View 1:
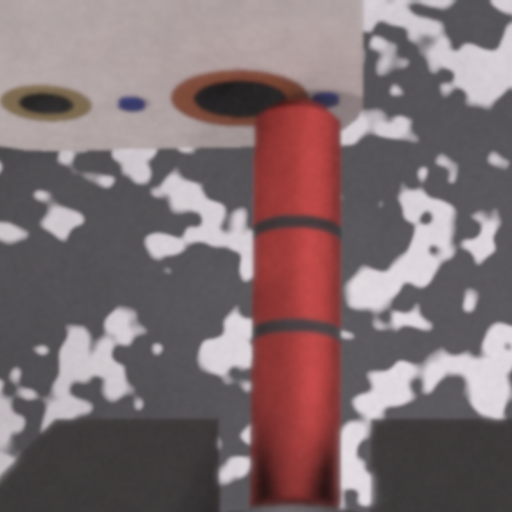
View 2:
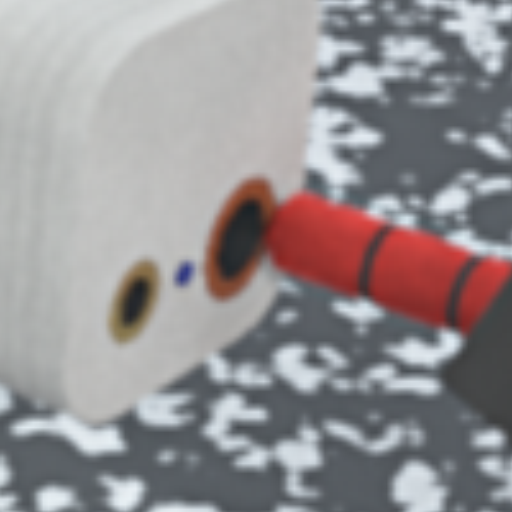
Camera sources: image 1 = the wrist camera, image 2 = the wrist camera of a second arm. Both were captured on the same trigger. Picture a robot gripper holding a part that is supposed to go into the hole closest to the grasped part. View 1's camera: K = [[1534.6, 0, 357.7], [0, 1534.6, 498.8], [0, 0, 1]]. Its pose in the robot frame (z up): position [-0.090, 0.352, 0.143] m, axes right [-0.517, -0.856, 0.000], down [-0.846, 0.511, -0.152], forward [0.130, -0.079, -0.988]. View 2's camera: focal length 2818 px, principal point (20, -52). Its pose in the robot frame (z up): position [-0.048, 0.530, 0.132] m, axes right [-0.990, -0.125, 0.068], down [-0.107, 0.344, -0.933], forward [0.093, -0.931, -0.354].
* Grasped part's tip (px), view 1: (298, 112)
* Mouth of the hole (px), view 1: (240, 99)
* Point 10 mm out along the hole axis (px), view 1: (242, 231)
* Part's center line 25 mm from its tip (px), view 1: (295, 448)
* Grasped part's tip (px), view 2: (280, 227)
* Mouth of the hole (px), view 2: (240, 238)
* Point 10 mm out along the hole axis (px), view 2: (353, 281)
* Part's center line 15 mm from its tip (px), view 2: (450, 287)
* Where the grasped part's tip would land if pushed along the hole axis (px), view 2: (269, 222)
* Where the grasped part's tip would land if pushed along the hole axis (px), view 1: (297, 98)
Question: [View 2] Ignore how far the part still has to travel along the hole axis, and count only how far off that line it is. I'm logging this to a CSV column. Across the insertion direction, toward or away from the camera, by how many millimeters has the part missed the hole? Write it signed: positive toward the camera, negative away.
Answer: -4
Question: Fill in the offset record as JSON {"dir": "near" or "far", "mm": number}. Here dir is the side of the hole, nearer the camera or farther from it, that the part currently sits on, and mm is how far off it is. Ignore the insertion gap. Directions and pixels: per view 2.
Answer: {"dir": "far", "mm": 4}
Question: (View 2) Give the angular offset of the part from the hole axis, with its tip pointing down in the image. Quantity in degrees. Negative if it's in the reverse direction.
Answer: 1
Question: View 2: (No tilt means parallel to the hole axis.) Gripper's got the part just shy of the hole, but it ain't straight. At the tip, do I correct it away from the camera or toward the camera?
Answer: Toward
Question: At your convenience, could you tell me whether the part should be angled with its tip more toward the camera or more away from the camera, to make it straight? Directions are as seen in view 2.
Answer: Toward
